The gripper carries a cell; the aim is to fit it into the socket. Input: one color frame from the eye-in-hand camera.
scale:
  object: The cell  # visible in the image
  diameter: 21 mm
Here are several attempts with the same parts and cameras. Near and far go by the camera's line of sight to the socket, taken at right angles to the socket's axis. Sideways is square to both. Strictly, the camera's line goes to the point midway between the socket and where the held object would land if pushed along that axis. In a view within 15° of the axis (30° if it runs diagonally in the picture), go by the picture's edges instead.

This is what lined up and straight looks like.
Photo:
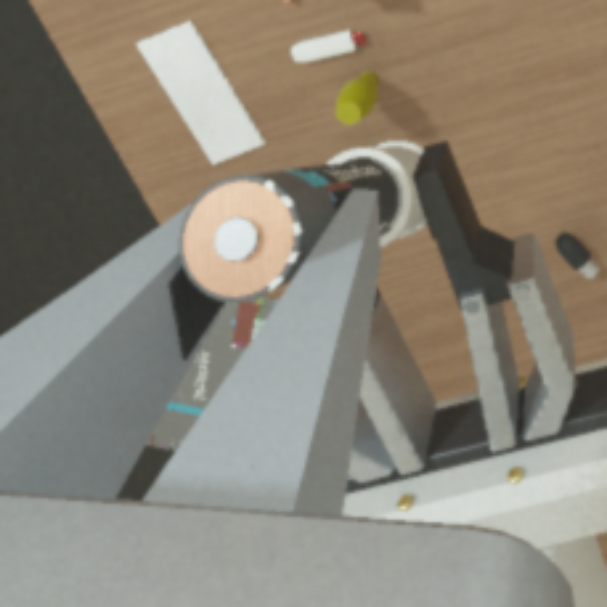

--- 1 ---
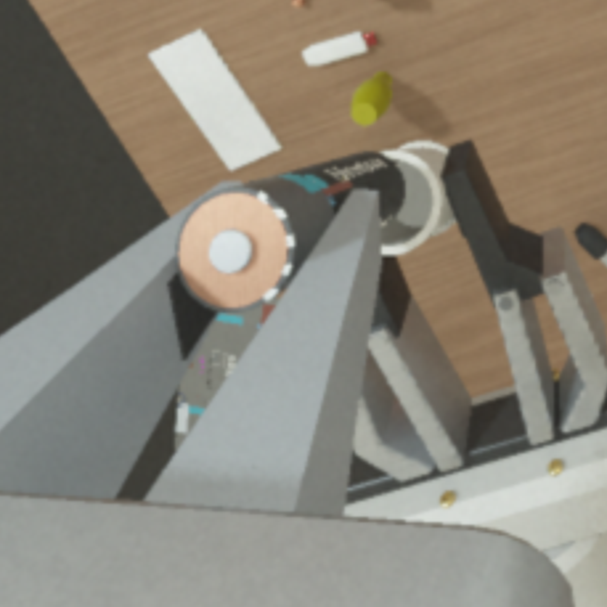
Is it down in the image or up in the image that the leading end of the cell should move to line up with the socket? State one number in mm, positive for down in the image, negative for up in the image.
5
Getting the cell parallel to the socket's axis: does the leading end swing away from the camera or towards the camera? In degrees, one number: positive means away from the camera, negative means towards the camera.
2
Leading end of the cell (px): [368, 190]
